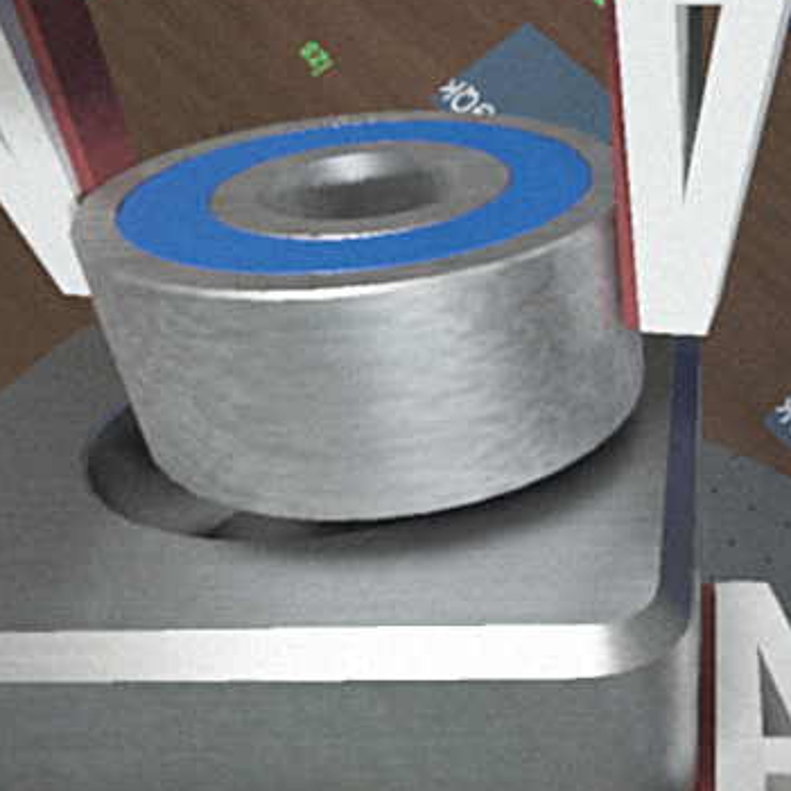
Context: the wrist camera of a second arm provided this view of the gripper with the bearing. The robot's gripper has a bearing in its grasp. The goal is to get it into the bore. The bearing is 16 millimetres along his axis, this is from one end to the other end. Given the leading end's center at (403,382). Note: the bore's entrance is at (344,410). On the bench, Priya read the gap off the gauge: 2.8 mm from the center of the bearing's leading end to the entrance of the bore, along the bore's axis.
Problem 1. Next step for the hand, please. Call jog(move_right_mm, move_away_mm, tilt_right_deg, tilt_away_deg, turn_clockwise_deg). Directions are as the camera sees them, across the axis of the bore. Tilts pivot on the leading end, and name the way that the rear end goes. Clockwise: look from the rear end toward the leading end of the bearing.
jog(-5.0, 2.7, 1, 3, 0)

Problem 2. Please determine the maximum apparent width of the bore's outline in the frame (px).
499

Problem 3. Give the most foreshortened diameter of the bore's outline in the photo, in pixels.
204

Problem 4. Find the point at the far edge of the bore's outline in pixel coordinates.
(331,326)

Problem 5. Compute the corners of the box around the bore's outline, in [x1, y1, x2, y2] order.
[85, 321, 580, 537]

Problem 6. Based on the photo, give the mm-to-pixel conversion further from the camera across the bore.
5.2

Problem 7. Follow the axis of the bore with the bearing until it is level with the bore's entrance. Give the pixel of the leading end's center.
(409,414)

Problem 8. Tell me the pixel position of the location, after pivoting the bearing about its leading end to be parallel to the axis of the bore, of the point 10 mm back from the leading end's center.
(379,258)
